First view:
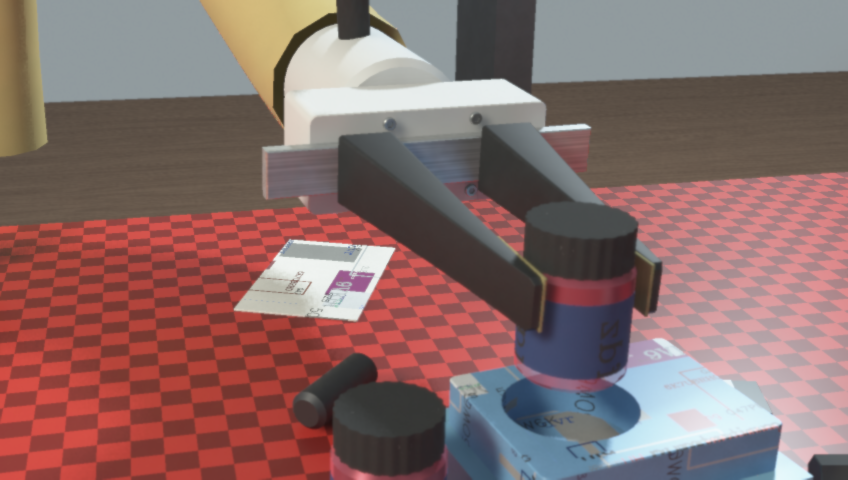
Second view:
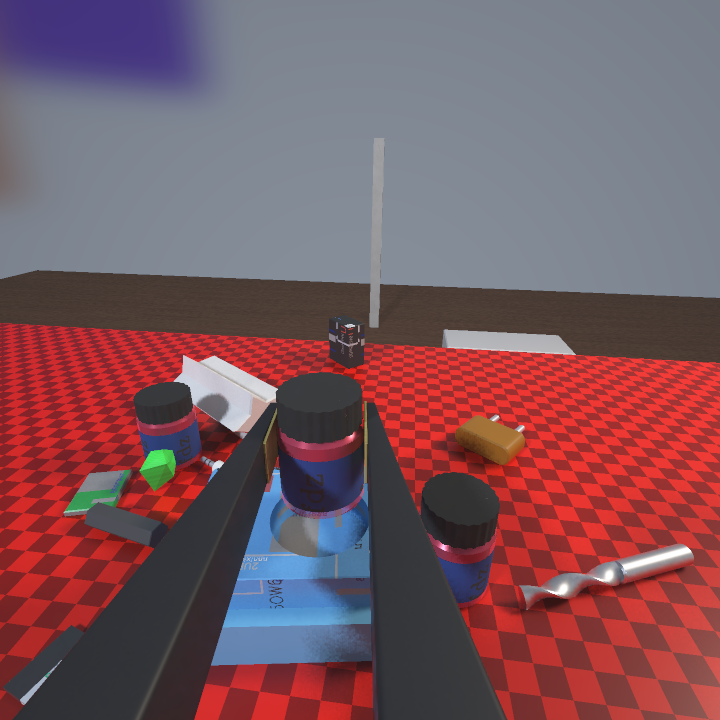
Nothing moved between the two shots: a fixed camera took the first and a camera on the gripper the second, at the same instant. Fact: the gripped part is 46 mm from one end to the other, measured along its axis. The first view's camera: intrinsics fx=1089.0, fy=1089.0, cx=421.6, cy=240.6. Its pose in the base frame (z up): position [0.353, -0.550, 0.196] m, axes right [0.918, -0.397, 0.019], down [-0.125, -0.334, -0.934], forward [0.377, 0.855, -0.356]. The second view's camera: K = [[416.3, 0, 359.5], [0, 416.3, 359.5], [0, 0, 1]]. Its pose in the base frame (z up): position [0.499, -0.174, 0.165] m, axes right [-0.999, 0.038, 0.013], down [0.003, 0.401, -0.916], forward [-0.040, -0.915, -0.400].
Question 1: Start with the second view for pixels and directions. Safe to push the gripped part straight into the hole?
Yes. It's lined up and straight, so slide it straight in.
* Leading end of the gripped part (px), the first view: [569, 369]
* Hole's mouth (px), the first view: [570, 404]
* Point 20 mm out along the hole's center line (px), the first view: [575, 344]
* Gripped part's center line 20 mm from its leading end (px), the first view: [574, 306]
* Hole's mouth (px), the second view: [320, 516]
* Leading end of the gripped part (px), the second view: [323, 492]
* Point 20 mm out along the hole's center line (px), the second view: [319, 477]
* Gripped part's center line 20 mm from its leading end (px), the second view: [321, 451]
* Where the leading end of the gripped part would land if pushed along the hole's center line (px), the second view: [323, 515]
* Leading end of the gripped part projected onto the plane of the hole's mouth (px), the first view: [566, 406]
